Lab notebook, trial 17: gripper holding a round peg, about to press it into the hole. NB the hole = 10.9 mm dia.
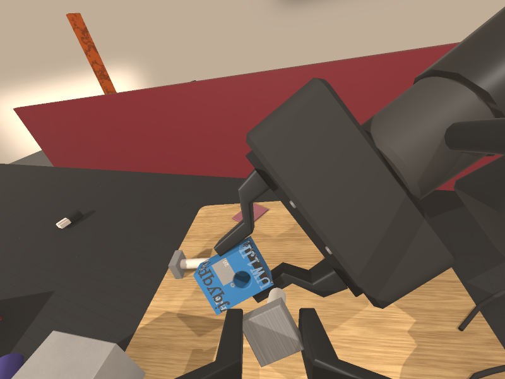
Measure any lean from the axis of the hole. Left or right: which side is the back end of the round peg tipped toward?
Left

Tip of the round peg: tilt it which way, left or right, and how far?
10° to the left

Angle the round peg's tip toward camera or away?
toward

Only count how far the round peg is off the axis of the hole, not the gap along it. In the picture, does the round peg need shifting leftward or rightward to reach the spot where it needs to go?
It needs shifting leftward.

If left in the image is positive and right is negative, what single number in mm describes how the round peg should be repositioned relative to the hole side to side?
+20 mm

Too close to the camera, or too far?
Too far.

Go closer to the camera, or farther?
Closer.

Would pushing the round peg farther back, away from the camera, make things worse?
Yes
